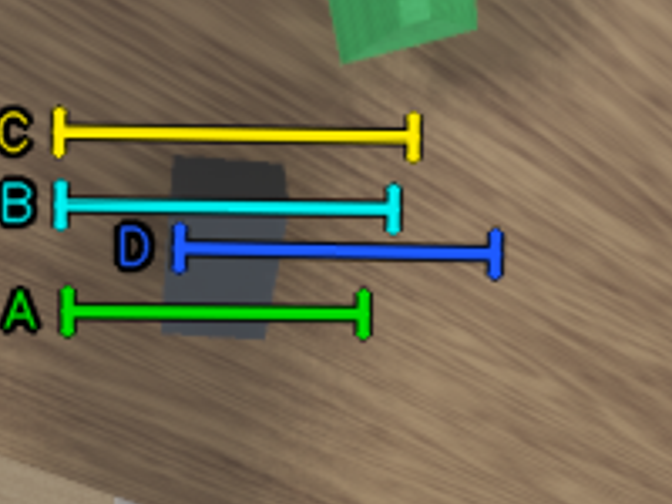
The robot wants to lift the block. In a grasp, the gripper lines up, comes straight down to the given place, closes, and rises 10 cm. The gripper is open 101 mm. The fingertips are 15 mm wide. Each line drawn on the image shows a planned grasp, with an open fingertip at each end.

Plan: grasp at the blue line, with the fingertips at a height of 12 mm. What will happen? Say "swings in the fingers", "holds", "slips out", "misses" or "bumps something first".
bumps something first
